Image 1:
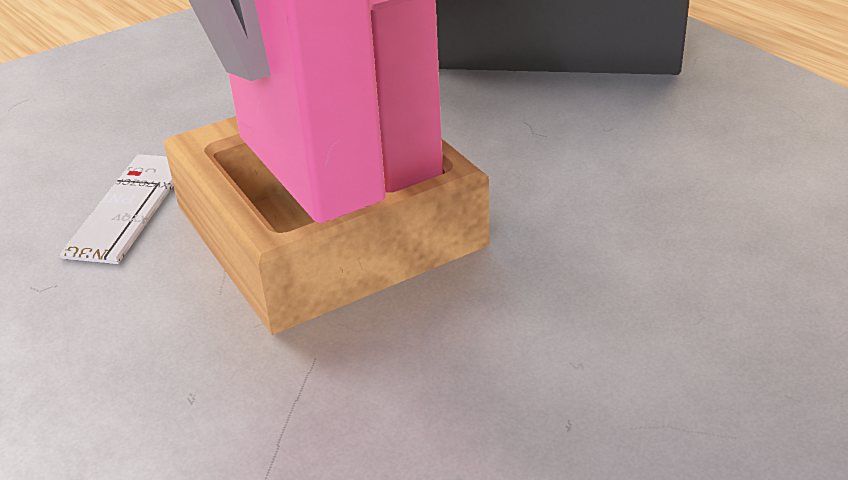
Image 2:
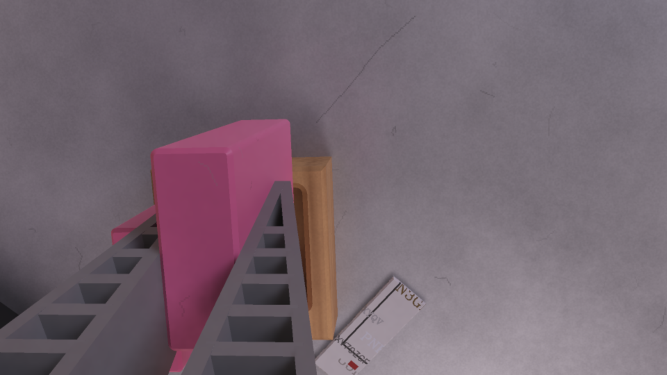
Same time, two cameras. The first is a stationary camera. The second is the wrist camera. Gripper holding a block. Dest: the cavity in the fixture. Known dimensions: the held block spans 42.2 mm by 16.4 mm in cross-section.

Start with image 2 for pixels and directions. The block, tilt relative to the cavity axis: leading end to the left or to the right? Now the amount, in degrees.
0.0 degrees

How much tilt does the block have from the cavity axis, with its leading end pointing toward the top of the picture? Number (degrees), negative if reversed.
-0.3

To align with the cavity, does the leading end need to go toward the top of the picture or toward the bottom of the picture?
down

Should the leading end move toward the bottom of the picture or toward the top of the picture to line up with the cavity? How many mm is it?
down, 25.5 mm

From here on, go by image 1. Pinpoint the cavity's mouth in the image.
(274, 174)

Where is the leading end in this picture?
(309, 167)

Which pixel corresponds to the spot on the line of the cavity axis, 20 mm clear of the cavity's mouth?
(263, 103)

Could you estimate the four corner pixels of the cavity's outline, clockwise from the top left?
(209, 147), (271, 127), (346, 204), (278, 229)

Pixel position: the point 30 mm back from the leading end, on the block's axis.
(292, 43)

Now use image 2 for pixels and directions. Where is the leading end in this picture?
(267, 187)

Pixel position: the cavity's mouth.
(279, 250)

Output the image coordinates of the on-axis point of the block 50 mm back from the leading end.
(222, 230)

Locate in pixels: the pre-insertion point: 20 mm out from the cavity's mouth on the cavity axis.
(267, 269)

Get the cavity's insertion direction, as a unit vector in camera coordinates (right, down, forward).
[0.09, -0.20, 0.98]

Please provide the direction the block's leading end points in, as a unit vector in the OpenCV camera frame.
[0.09, -0.20, 0.98]

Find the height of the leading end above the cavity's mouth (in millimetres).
15.9 mm

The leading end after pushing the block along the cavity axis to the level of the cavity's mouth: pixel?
(277, 177)

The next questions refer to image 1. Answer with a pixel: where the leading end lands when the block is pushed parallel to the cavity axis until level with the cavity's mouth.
(317, 226)

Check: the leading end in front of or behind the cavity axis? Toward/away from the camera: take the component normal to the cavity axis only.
in front

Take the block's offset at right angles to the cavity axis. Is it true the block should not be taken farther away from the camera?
No
